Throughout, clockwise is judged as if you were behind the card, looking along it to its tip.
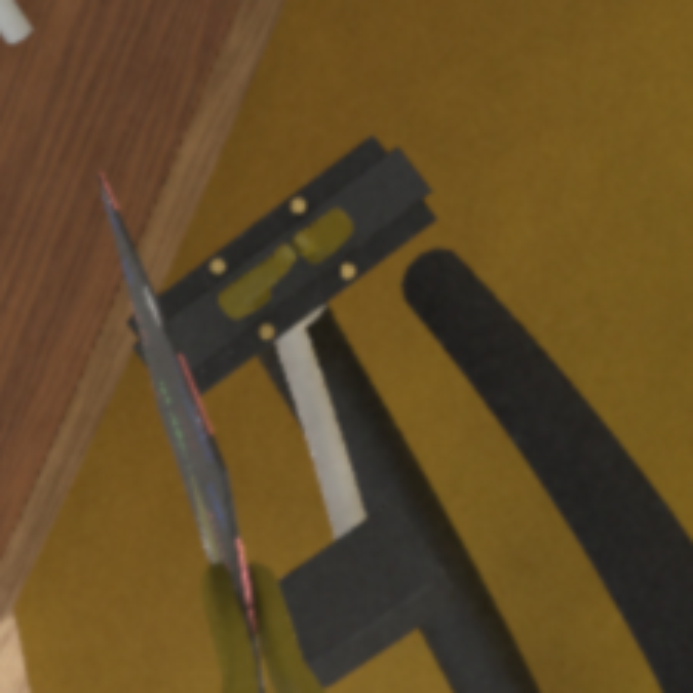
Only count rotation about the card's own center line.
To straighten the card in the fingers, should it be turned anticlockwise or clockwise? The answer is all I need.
Clockwise
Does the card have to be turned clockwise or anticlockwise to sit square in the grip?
Clockwise
